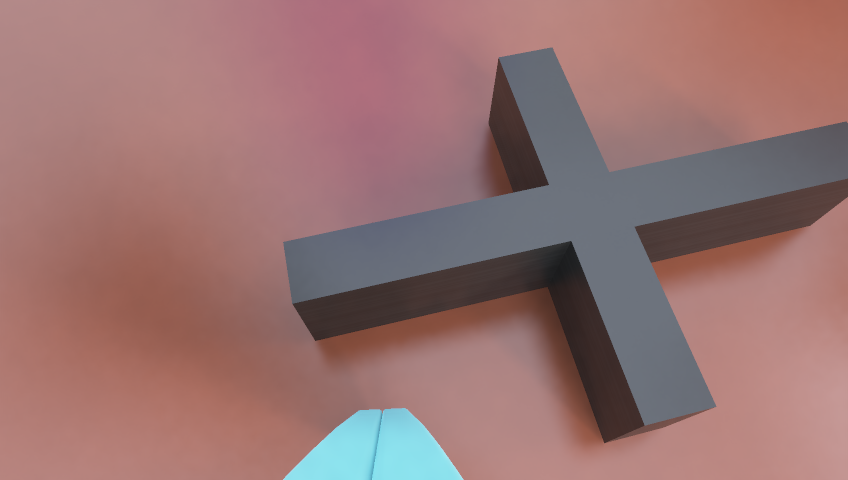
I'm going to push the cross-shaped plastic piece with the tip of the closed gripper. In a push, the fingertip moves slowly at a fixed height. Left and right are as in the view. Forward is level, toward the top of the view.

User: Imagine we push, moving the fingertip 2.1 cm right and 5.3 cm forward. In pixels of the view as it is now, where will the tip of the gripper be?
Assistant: (460, 245)

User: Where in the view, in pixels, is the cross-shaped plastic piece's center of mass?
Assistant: (576, 232)

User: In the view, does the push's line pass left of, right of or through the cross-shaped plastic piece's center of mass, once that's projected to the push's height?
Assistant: Left of it

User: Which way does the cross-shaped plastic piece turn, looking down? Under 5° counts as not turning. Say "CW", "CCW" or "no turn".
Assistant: CW

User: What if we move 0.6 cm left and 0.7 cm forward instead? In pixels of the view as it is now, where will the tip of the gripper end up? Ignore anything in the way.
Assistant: (361, 406)

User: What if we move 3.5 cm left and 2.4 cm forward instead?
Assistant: (257, 342)
